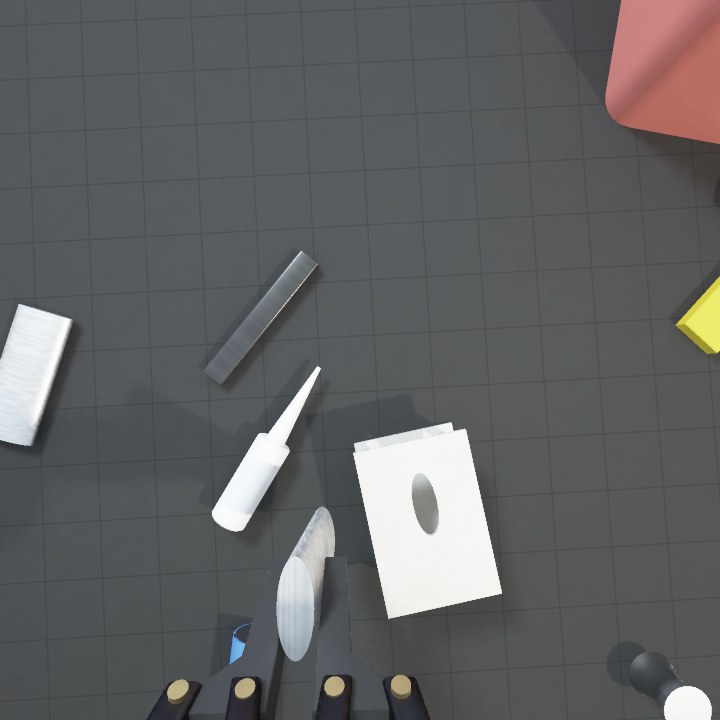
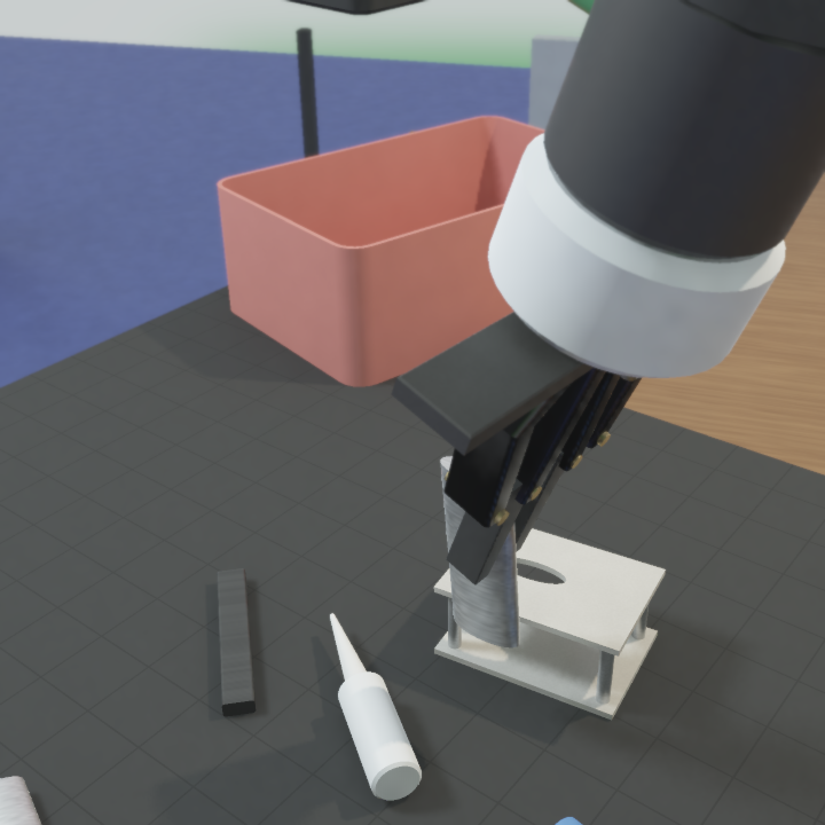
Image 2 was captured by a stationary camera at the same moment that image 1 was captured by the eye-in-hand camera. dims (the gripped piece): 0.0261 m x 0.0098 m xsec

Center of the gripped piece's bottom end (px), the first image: (322, 540)
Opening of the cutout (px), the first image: (425, 504)
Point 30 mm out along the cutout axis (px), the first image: (438, 527)
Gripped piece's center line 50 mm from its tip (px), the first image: (302, 591)
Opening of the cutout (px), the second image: (531, 570)
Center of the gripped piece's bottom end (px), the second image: (486, 629)
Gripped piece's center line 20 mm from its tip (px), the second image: (483, 580)
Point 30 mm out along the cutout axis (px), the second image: (535, 501)
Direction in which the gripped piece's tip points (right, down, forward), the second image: [0.08, 0.86, 0.50]
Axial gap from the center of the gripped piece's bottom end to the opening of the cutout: 7 mm
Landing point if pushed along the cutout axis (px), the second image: (486, 646)
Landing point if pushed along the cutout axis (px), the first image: (323, 534)

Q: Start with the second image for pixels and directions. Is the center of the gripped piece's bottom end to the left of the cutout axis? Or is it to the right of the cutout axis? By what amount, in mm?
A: Left, 14 mm

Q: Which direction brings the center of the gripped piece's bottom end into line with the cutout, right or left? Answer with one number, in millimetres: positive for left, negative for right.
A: -14

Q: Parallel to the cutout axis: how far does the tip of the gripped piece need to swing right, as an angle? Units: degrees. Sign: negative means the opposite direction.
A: -4

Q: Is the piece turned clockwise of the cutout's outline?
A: Yes.

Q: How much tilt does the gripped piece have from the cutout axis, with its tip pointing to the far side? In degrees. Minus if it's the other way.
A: 0

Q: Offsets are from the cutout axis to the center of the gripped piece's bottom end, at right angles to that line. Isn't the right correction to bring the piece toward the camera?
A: No
